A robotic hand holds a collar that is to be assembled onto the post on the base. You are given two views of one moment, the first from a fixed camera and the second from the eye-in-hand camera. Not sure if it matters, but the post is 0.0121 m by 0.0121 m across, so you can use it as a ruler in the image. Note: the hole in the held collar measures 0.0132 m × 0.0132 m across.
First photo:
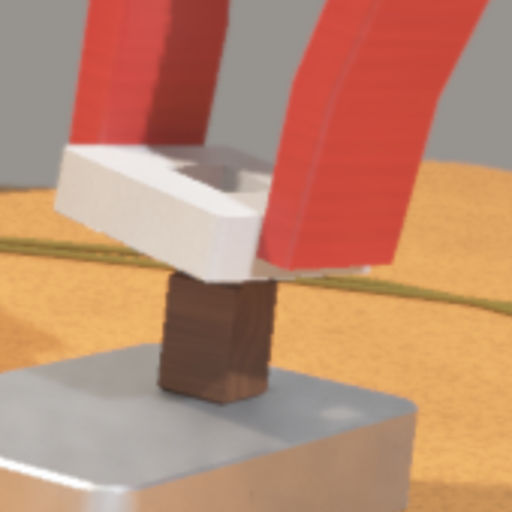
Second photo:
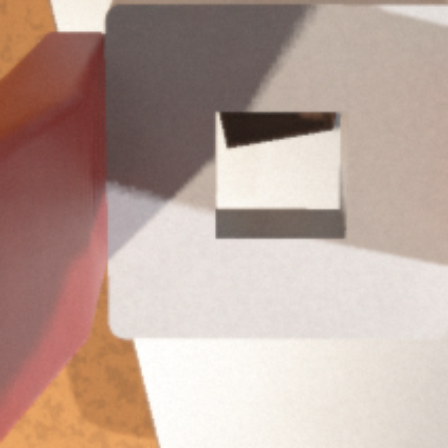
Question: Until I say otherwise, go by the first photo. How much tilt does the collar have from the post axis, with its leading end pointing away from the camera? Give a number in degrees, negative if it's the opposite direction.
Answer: 4
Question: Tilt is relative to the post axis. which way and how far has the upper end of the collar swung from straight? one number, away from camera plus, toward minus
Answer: -4°
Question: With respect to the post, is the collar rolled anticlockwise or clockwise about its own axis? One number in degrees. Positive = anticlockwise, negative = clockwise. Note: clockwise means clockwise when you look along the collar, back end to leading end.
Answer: -12
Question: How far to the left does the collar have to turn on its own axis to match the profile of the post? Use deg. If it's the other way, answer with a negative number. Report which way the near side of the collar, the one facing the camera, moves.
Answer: -12
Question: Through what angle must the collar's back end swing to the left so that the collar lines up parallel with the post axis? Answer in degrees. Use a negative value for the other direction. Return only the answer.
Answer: 5
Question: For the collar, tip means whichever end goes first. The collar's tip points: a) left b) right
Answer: a
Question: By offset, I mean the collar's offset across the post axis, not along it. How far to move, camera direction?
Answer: 4.8 mm away from the camera.
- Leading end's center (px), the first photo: (211, 241)
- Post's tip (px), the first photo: (224, 273)
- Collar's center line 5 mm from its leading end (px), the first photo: (218, 209)
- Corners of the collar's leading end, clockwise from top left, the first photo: (48, 209), (214, 204), (374, 274), (208, 283)
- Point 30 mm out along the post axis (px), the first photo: (244, 76)
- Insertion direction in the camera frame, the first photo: [-0.10, 0.99, 0.13]
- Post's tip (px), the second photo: (267, 89)
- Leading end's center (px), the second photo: (278, 149)
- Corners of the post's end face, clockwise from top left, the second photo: (211, 52), (305, 34), (324, 126), (231, 143)
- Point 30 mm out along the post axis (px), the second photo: (237, 172)
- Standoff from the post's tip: 5.4 mm
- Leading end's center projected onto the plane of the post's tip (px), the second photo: (282, 135)
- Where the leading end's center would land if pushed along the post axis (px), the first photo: (207, 277)
